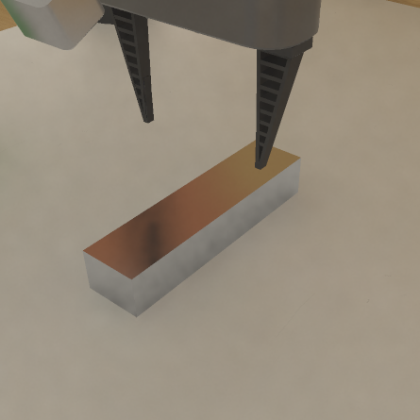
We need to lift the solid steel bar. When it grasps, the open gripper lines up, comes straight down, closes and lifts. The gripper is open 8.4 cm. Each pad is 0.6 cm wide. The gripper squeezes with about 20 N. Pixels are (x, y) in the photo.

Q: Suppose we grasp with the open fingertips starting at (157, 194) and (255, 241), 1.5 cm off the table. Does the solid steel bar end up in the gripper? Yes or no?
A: Yes
